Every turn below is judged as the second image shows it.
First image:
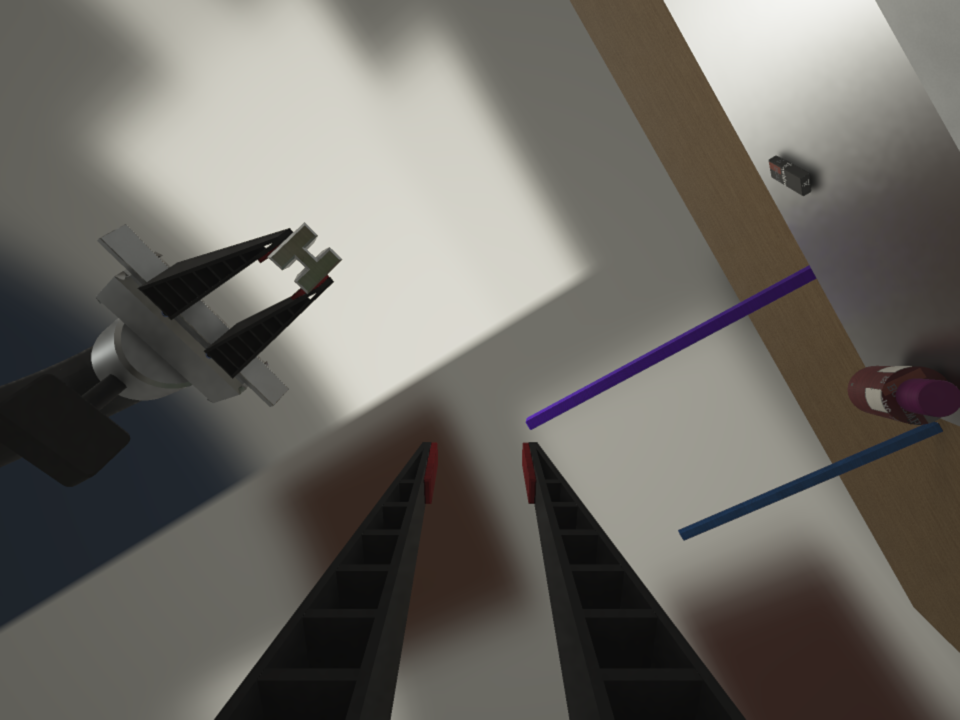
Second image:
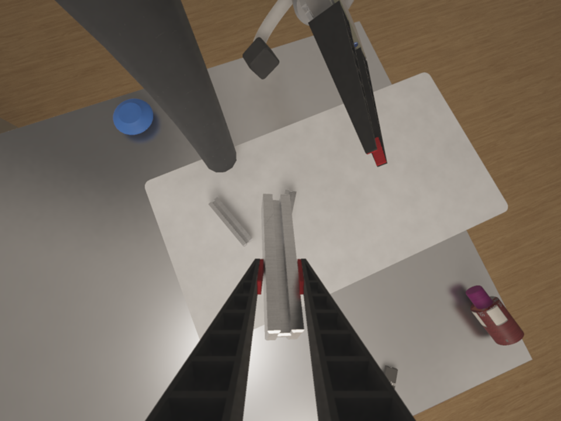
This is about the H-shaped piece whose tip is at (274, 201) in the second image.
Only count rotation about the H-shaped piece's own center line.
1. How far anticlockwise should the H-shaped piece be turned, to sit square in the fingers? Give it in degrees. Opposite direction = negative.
+7
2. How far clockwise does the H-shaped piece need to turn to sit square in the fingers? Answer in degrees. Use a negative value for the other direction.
-7
